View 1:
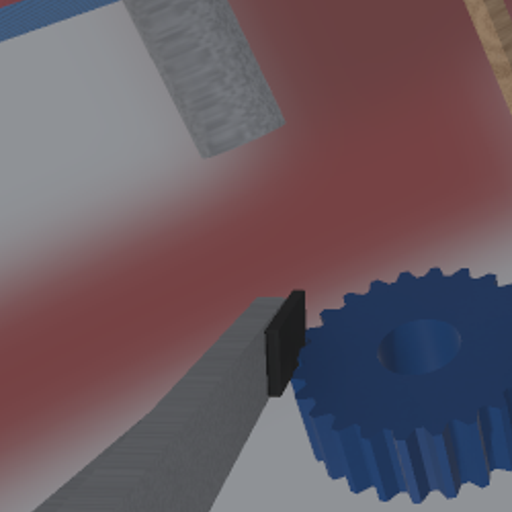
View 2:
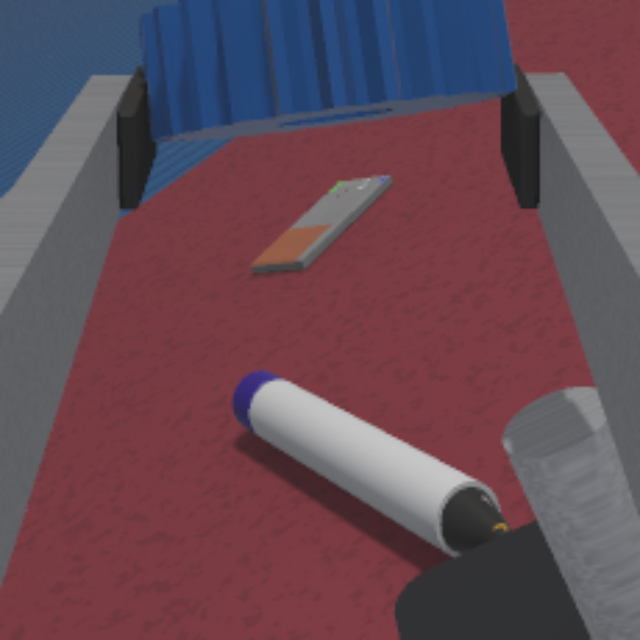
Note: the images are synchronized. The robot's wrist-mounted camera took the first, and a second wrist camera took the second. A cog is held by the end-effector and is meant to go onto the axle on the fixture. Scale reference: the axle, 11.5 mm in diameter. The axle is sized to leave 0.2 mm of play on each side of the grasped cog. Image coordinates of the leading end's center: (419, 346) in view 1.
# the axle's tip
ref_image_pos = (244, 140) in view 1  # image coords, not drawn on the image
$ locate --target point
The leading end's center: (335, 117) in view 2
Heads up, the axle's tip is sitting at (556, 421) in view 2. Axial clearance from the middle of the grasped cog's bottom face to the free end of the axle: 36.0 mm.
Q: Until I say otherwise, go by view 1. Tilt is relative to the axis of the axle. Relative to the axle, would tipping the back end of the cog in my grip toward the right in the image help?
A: Yes
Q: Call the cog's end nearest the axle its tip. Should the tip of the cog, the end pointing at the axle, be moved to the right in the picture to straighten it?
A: No
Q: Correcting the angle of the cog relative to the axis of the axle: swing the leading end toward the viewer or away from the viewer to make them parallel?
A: away
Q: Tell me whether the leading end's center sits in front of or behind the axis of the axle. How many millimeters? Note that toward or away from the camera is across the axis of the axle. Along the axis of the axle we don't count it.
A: 2.6 mm behind
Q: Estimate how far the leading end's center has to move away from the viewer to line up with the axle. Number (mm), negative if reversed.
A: -2.6
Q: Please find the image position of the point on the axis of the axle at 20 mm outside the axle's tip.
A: (311, 277)
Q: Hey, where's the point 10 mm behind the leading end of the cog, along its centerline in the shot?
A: (431, 397)
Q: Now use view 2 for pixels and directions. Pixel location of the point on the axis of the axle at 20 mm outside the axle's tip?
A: (477, 246)
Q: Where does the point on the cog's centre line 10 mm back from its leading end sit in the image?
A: (321, 18)
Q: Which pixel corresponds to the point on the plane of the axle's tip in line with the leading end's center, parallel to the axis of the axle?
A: (477, 426)
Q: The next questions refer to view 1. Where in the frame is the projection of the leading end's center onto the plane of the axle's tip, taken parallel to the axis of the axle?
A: (308, 110)
